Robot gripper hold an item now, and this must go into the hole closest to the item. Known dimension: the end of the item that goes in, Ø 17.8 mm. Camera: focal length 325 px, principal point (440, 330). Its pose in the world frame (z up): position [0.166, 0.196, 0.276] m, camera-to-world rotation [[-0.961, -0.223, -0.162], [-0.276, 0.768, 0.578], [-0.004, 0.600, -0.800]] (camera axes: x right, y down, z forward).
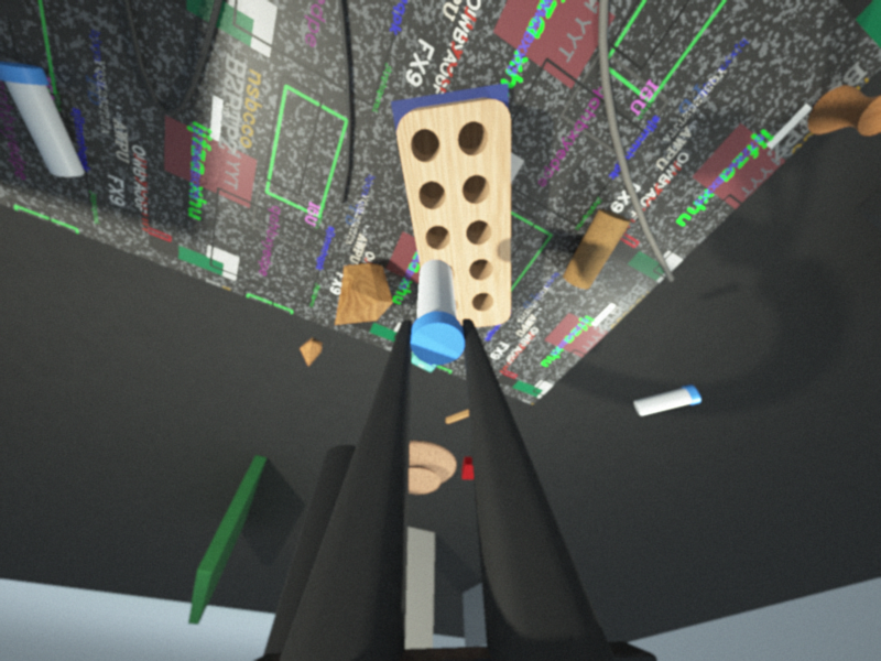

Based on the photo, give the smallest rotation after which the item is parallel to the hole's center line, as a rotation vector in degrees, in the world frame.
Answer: [-1, 1, 0]
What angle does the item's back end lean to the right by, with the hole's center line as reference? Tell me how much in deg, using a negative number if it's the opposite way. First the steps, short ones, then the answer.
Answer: Tip at (436, 273)
50 mm back along its center line: (437, 324)
If it were straight, that would be at (434, 326)
The difference has a component of 2.8 px to the right
At about 2.3 px/mm, that's 2.8 / 2.3 = 1.2 mm
Its back end leans asin(1.2 / 50) = 1° that way, so its tip points to the left
So: 1
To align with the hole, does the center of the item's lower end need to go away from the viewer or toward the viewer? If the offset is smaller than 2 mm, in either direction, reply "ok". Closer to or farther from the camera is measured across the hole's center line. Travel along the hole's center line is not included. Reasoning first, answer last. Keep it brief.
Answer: Tip at (436, 273), hole at (437, 237)
Gap along the axis ≈ 62.3 mm
Pushed straight in, it lands at (437, 233)
Its miss has a component of 4.7 px toward the viewer
Scale that way ≈ 1.36 px/mm
Offset = 4.7 / 1.36 = 3.5 mm
So: away
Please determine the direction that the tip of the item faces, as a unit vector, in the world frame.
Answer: [0.02, 0.02, -1.00]
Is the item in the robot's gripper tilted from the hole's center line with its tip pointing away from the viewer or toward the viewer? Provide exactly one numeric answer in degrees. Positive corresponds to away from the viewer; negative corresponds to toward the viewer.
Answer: 1
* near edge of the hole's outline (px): (438, 225)
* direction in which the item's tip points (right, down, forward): [-0.02, -0.59, 0.81]
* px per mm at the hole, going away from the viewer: 1.4
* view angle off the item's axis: 26°
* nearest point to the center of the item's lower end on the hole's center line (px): (436, 278)
